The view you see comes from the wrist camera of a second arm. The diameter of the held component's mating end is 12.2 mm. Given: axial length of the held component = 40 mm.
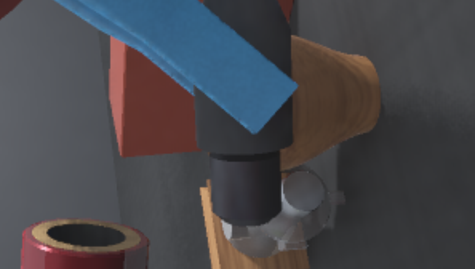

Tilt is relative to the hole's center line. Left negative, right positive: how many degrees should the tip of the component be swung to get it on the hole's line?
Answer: -8°

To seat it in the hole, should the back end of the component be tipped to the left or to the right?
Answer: right

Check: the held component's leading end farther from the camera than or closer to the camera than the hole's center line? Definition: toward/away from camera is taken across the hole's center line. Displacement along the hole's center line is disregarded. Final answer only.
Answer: Farther

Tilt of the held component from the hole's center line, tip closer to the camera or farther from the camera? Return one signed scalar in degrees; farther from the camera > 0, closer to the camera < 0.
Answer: 5

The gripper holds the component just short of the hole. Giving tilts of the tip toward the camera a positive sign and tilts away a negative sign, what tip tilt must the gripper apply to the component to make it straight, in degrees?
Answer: +5°

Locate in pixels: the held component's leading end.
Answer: (246, 218)

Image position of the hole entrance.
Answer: (86, 234)

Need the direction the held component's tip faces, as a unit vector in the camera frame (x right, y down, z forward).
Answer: [0.09, 0.97, 0.21]

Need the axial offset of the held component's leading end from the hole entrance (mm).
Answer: 0.8 mm

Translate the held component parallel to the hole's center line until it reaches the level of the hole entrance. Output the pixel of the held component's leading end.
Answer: (246, 222)

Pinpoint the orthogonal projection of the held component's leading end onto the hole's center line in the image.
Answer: (86, 230)
